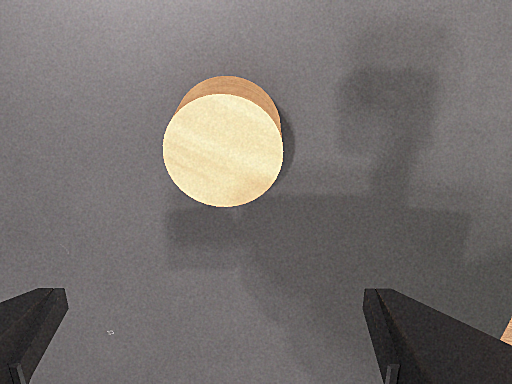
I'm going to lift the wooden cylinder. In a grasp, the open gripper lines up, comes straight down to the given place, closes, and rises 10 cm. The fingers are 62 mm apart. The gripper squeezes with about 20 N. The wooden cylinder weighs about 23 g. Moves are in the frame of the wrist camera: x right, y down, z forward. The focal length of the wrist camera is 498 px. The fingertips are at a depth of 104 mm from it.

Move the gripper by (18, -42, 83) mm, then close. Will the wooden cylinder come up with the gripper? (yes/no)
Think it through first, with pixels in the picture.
Open fingertips: (200, 140) and (364, 140)
Their height above the table: 12 mm
Way in: a finger hits the wooden cylinder at (190, 161).
Answer: no

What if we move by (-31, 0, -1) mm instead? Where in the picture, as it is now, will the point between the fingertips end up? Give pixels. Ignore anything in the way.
(64, 298)
